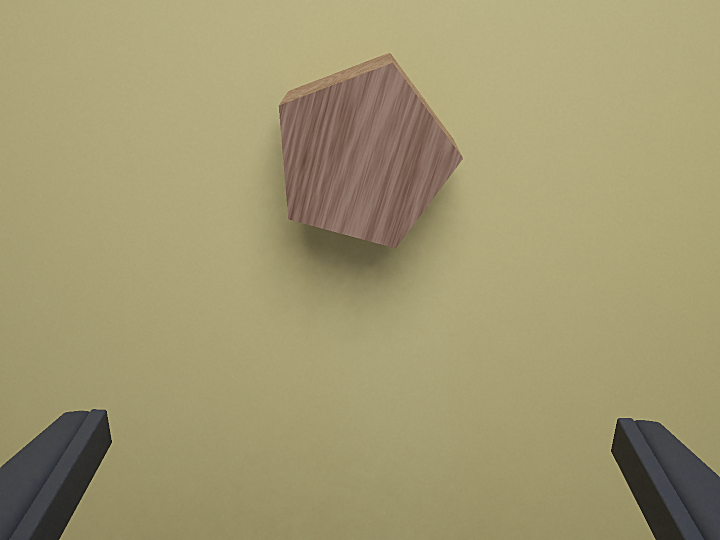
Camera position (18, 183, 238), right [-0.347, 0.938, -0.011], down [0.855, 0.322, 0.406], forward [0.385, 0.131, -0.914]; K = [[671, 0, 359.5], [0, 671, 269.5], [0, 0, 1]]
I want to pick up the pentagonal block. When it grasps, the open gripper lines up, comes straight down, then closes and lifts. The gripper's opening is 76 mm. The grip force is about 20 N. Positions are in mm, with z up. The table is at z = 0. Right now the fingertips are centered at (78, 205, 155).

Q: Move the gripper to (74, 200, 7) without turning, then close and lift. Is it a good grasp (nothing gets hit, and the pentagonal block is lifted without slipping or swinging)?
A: Yes.

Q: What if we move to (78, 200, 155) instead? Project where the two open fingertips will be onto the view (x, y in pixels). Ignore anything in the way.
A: (81, 416) and (587, 425)
